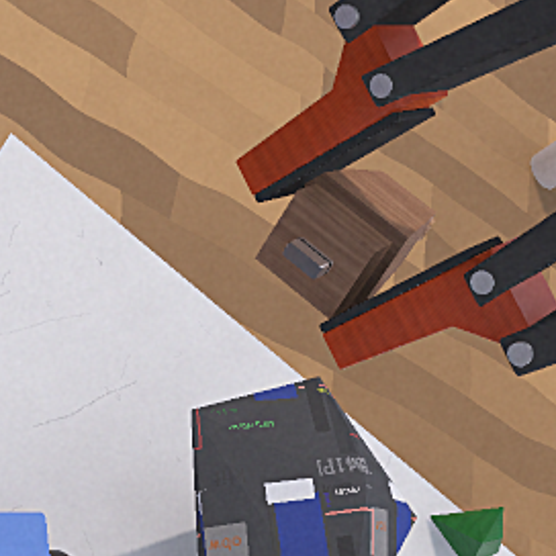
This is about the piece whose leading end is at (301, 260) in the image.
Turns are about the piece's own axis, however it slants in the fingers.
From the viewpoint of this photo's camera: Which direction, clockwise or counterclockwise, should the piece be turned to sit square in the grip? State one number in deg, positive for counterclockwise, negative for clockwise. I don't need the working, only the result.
-26
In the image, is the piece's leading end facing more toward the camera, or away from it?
Toward
